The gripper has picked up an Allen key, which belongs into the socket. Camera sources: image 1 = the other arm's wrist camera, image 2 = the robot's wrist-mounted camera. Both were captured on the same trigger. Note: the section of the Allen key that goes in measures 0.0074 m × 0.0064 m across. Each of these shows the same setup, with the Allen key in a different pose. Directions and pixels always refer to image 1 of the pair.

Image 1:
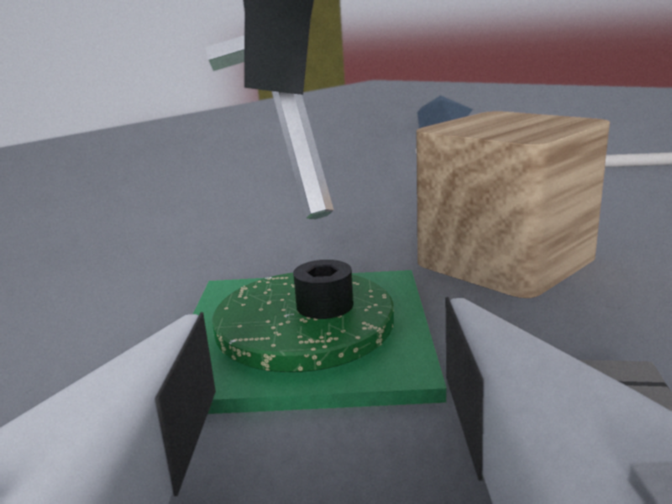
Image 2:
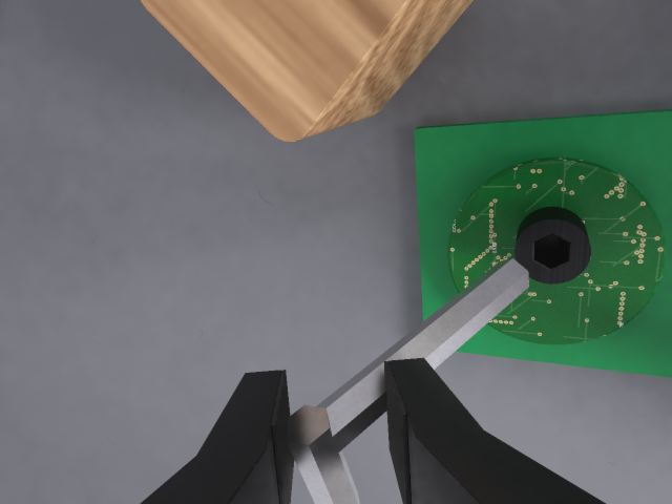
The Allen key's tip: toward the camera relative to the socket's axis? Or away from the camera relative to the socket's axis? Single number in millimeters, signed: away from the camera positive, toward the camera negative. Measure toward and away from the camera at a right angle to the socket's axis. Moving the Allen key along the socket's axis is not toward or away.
6.7
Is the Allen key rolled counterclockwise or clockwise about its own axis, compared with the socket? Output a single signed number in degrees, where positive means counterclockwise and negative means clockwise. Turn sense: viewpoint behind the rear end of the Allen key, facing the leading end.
0
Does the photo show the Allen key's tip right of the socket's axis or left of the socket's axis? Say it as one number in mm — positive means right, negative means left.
0.5
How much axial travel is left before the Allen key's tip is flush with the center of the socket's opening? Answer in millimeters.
12.4 mm

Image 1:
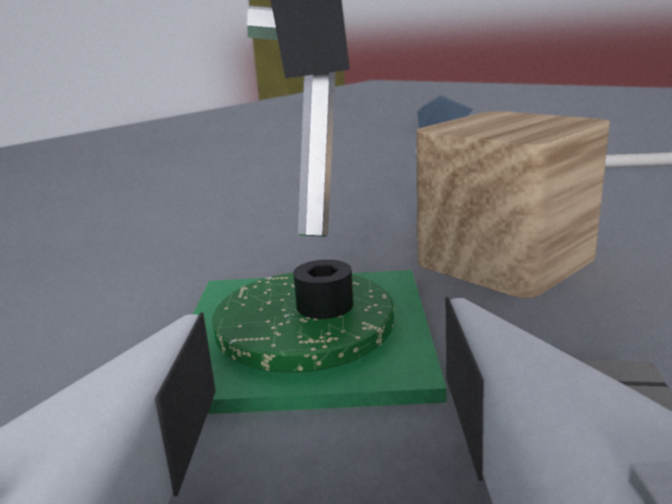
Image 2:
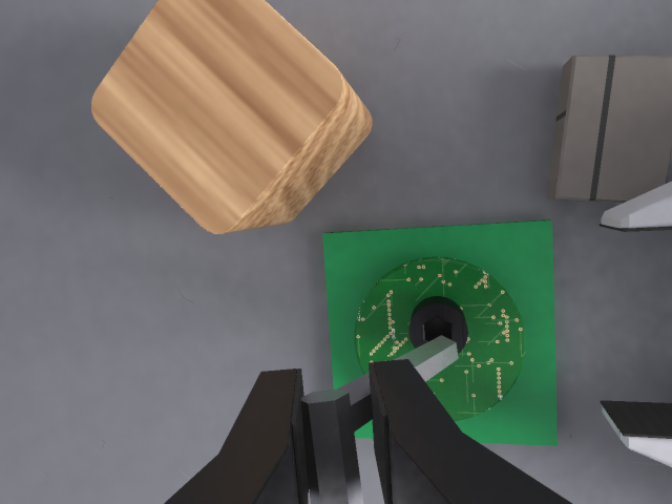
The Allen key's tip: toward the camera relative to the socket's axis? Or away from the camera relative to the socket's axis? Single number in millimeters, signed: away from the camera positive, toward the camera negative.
-1.2
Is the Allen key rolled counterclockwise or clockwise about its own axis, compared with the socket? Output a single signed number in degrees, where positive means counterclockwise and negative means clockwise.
7
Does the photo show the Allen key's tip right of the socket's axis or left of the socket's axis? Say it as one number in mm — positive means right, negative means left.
-1.7
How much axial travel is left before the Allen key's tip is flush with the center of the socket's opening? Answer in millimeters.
9.8 mm

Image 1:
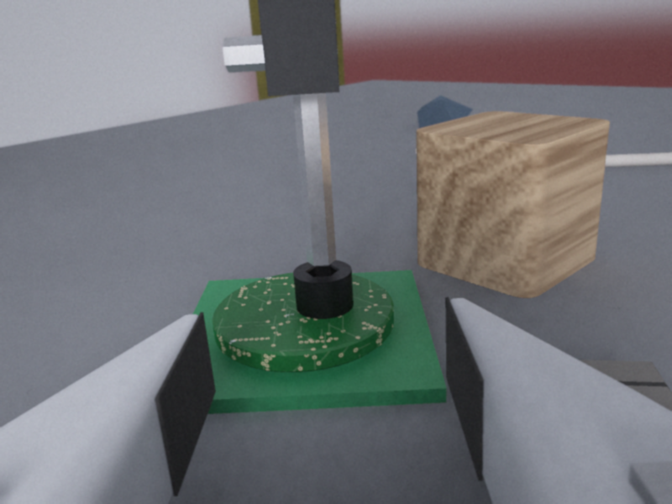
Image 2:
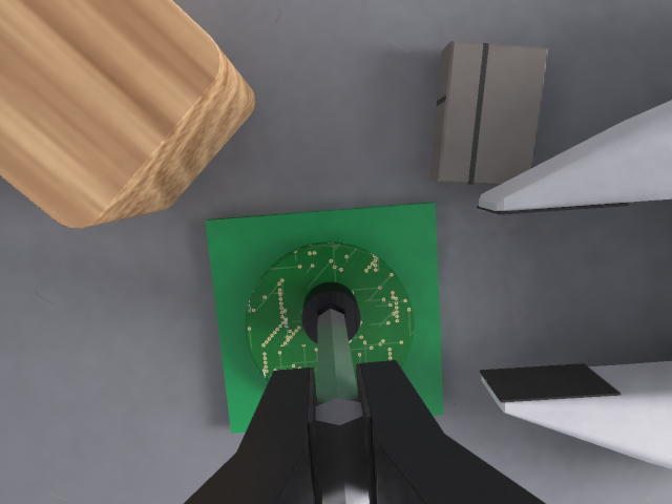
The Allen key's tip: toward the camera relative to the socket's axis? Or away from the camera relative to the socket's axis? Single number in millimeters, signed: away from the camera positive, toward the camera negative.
0.0
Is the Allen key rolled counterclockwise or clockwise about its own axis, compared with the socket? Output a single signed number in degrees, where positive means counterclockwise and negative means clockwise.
0
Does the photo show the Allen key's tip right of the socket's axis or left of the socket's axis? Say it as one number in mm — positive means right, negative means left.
0.0
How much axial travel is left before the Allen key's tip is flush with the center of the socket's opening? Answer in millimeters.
2.3 mm

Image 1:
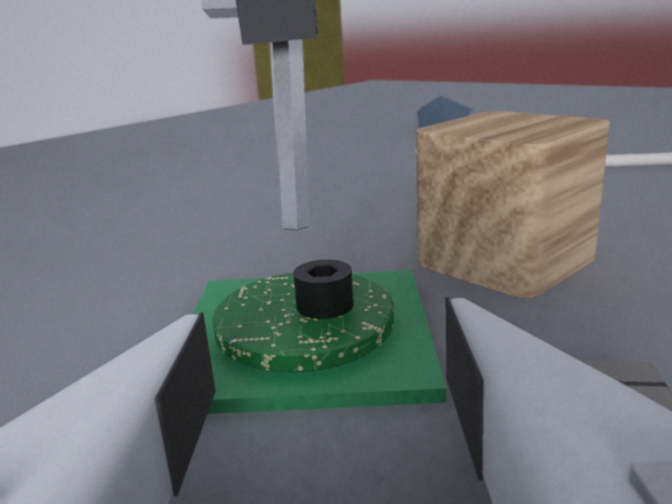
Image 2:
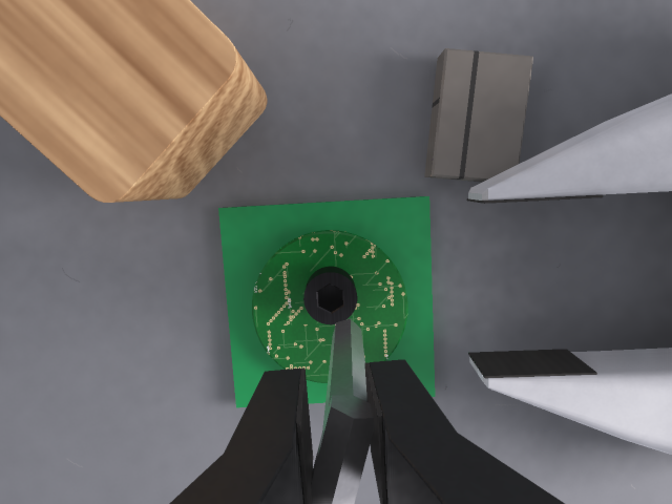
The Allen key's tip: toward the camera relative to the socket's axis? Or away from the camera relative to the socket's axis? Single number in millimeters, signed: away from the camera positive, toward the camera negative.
-3.3
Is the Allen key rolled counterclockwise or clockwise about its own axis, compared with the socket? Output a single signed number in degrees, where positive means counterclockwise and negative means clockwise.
-17
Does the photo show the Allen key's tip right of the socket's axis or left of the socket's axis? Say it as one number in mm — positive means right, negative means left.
-5.8
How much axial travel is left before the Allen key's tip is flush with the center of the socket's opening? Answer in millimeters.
13.4 mm

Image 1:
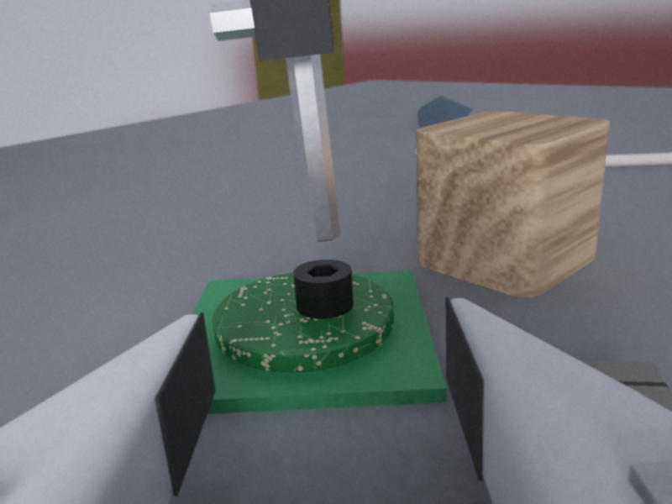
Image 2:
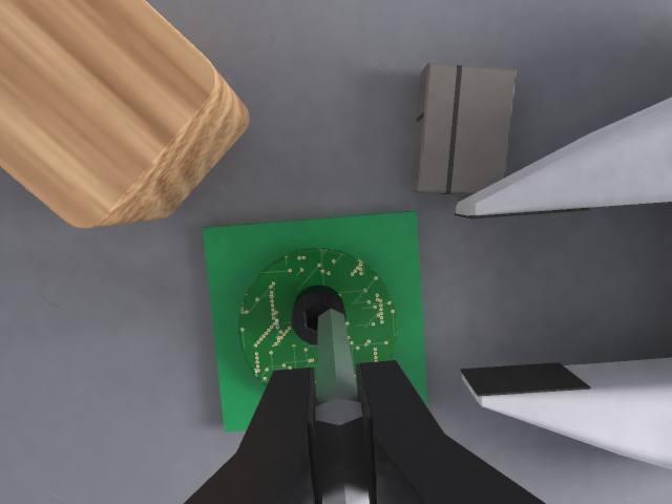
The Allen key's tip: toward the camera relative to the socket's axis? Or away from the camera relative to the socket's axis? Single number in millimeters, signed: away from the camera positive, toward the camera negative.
-3.4
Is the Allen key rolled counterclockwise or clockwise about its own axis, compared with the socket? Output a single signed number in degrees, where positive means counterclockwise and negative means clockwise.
0
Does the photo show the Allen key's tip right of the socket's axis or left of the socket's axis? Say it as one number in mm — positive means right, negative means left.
1.3
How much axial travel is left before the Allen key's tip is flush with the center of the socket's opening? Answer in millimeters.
10.1 mm

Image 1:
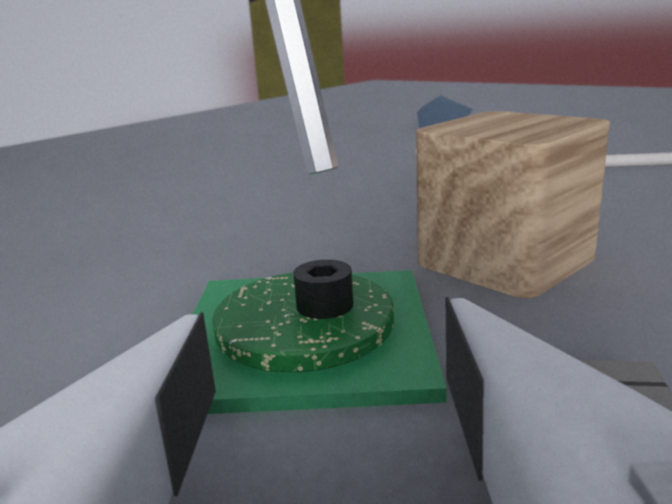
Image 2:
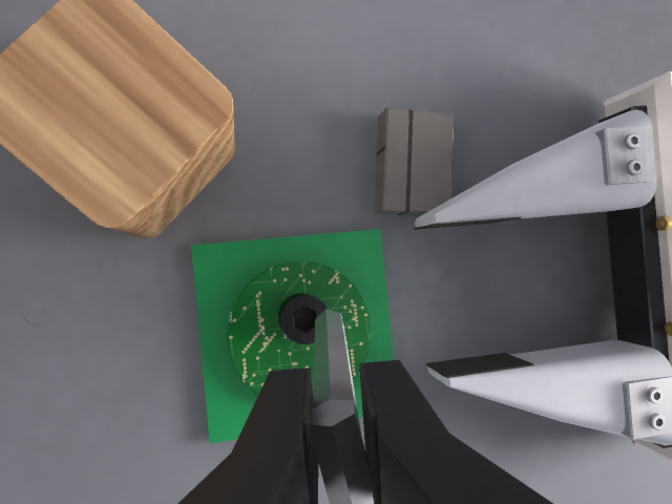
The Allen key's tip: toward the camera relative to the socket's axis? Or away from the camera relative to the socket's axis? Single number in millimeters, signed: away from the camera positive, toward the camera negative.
-2.6
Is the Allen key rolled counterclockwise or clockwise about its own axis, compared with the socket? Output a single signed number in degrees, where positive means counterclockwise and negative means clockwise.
9
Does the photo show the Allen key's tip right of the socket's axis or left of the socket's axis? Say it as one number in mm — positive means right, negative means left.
1.9
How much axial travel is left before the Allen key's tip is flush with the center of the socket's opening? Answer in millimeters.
26.0 mm
